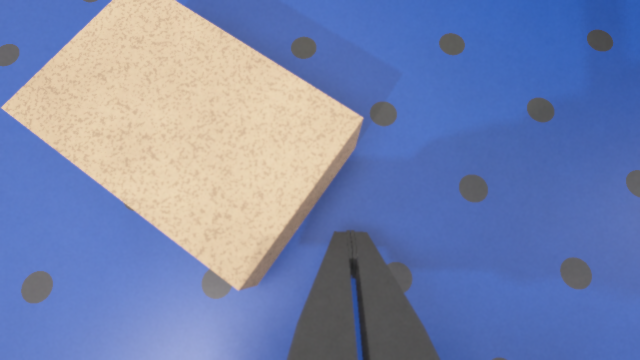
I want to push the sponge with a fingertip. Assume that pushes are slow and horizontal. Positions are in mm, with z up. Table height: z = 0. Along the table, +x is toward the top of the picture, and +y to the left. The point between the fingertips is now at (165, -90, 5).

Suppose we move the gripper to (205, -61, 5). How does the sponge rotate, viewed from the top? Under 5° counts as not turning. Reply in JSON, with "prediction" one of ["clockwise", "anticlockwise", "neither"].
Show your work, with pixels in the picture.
The push goes from (349, 240) to (275, 137).
In the picture, it goes mostly up.
The center of mass is at (196, 130). Projected to the push's height, it's at (205, 139).
The push's line passes right of the center of mass.
Pushing up, right of the center of mass, turns it counterclockwise.
Answer: {"prediction": "anticlockwise"}
